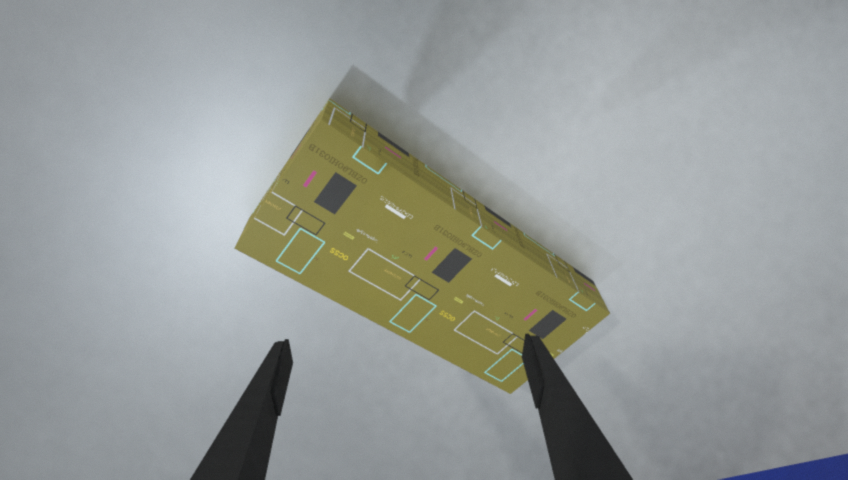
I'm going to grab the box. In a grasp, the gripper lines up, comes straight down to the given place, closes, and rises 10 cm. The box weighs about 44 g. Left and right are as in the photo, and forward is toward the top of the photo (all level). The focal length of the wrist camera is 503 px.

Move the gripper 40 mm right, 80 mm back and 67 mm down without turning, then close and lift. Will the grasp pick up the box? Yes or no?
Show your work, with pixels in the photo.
Open fingertips: (430, 367) and (561, 364)
Their height above the table: 12 mm
Way in: clear.
The fingers overlap it by 10 mm from their tips.
They meet a corner or a slope.
That's too steep for friction to hold.
Answer: No
